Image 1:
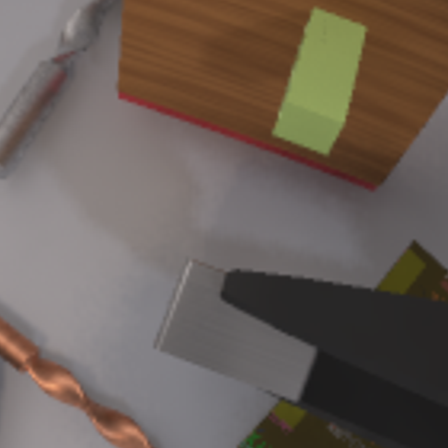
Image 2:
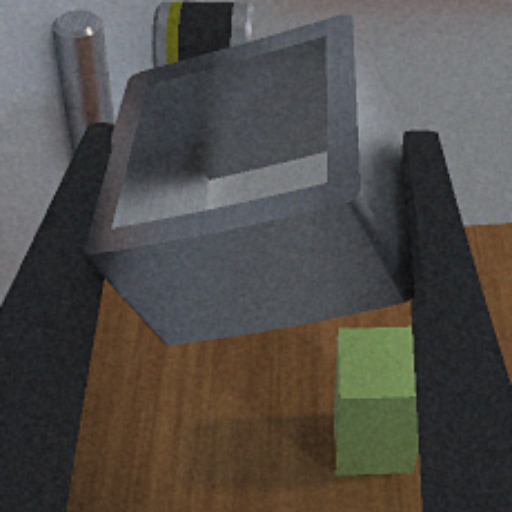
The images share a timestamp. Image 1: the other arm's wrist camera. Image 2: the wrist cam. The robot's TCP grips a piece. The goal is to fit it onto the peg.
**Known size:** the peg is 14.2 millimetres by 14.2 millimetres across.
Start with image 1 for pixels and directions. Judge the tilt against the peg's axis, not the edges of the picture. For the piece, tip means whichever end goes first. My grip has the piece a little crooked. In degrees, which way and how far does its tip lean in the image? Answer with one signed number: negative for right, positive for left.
-2°
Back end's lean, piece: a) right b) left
b
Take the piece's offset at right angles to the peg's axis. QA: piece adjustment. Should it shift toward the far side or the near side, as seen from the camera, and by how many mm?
Near side, 14.8 mm
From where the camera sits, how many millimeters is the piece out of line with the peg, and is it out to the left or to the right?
1.5 mm, to the left
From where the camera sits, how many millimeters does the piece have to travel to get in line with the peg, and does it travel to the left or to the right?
1.5 mm, to the right
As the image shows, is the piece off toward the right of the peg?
No
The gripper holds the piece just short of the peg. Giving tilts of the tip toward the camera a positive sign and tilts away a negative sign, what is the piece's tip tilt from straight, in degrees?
+21°
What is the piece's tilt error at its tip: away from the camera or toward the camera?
The tip is off by 21° toward the camera.
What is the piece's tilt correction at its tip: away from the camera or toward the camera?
The tip needs 21° away from the camera.
